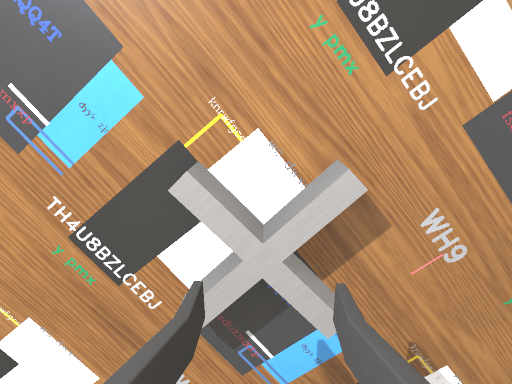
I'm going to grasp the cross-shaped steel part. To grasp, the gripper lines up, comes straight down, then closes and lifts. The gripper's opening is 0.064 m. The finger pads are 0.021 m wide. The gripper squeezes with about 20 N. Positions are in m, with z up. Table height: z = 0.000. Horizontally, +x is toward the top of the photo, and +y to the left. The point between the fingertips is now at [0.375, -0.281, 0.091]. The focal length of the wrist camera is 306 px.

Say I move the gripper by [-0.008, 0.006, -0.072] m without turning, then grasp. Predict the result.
It's held firmly, and lifts cleanly.

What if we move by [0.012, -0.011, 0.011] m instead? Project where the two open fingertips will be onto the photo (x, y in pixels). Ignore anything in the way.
[221, 292] and [365, 295]

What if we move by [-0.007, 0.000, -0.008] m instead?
[207, 301] and [330, 303]

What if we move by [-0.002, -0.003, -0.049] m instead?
[223, 255] and [322, 257]

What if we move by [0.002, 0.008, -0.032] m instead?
[201, 263] and [309, 265]

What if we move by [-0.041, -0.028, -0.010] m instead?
[259, 353] and [375, 356]

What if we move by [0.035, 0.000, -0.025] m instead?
[210, 216] and [329, 217]

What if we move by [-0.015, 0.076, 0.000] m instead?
[60, 320] and [182, 323]
